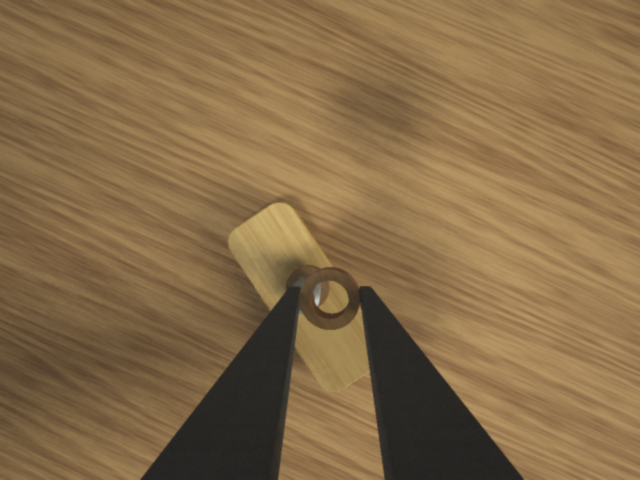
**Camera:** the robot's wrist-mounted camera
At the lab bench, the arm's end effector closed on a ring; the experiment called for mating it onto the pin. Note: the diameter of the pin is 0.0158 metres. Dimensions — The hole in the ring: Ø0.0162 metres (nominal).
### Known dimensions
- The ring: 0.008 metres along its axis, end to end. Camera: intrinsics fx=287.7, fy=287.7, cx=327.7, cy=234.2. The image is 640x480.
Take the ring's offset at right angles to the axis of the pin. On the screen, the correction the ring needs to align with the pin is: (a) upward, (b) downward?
(b) downward
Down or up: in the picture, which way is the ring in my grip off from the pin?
up
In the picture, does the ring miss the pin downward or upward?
It misses upward in the picture.
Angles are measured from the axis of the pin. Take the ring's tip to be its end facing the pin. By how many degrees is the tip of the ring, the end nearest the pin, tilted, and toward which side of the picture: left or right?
7° to the right
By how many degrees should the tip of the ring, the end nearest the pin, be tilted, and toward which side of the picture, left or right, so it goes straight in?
7° to the left
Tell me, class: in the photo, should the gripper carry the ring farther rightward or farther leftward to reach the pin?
It should carry it farther leftward.
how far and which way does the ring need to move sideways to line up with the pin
13.6 mm left
